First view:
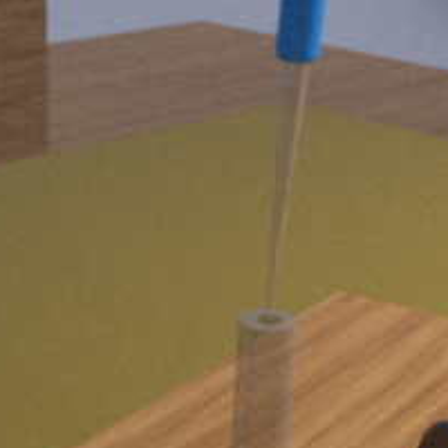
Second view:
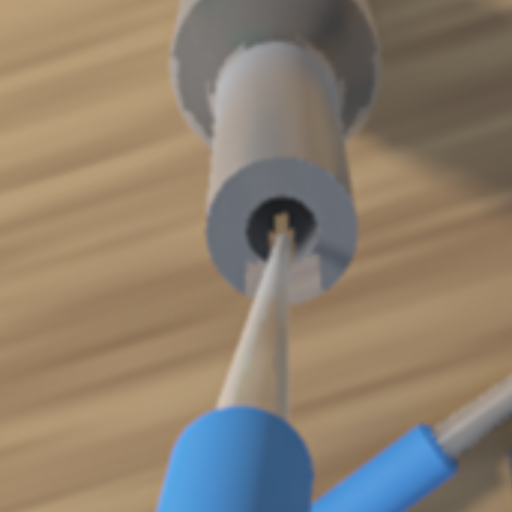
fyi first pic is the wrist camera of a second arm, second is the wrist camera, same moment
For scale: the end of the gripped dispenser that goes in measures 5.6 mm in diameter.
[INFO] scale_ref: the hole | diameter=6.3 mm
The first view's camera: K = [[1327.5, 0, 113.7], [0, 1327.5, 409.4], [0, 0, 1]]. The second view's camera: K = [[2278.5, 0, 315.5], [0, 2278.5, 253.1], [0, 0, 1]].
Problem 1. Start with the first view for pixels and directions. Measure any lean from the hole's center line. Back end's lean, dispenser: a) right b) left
a
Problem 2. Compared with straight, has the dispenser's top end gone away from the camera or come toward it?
Away
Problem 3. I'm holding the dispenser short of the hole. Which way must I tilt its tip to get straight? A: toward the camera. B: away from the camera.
B
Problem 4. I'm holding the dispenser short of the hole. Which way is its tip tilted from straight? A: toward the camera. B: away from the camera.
A
